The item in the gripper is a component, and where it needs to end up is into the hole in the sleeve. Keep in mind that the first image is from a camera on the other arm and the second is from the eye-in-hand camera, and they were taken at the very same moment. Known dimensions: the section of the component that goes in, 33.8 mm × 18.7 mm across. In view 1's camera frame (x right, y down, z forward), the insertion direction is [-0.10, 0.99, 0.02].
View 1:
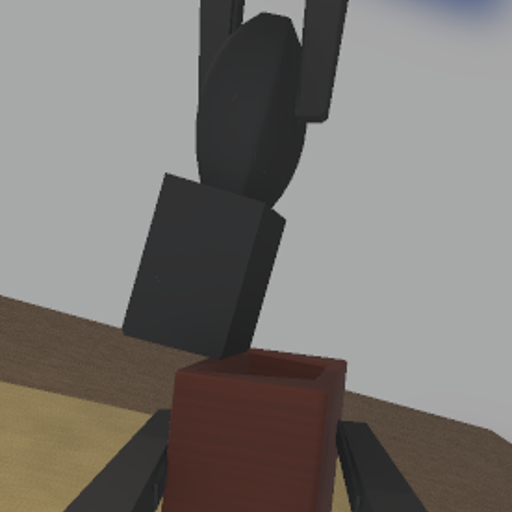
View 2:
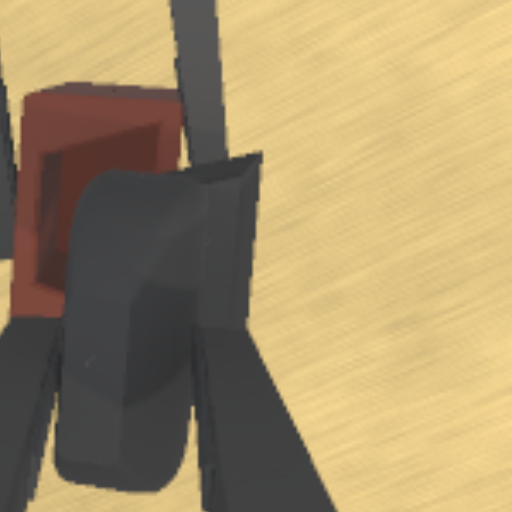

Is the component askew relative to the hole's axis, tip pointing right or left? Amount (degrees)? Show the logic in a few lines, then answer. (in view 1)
Tip at [195, 343]
50 mm back along its center line: [259, 121]
If it were straight, that would be at [219, 113]
The difference has a component of 40.5 px right
At about 4.68 px/mm, that's 40.5 / 4.68 = 8.7 mm
Its back end leans asin(8.7 / 50) = 10° that way, so its tip points left
So: left, 10 degrees
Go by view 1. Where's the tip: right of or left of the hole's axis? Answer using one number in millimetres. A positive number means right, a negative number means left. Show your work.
Tip at [195, 343], hole at [274, 364]
Gap along the axis ≈ 2.0 mm
Pushed straight in, it lands at [195, 352]
Its miss has a component of 80.2 px left
Scale that way ≈ 4.72 px/mm
Offset = 80.2 / 4.72 = 17.0 mm
So: -17.0
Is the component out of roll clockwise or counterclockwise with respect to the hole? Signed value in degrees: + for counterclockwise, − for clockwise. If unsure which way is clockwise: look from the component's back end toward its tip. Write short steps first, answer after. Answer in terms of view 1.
Across its tip, its midline runs from [159, 331] to [233, 355]
Matched to the hole, that would run from [158, 331] to [233, 355]
So it's rolled about 1° clockwise
So: -1
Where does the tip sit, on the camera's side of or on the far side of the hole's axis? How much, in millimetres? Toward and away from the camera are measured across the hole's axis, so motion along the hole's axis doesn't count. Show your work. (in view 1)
Tip at [195, 343], hole at [274, 364]
Gap along the axis ≈ 2.0 mm
Pushed straight in, it lands at [195, 352]
Its miss has a component of 4.6 px away from the camera
Scale that way ≈ 0.72 px/mm
Offset = 4.6 / 0.72 = 6.4 mm
So: far side, 6.4 mm
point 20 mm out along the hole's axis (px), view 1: [284, 269]
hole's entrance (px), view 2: [94, 223]
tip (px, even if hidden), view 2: [199, 242]
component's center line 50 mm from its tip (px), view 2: [134, 327]
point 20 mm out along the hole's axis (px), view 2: [83, 245]
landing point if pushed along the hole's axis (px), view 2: [199, 240]
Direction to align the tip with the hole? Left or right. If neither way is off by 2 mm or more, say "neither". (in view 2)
left
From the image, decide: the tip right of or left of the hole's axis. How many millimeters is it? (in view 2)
right, 17.9 mm
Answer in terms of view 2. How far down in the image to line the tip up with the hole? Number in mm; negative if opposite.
-2.9
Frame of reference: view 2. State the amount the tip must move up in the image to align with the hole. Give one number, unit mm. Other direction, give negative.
+2.9
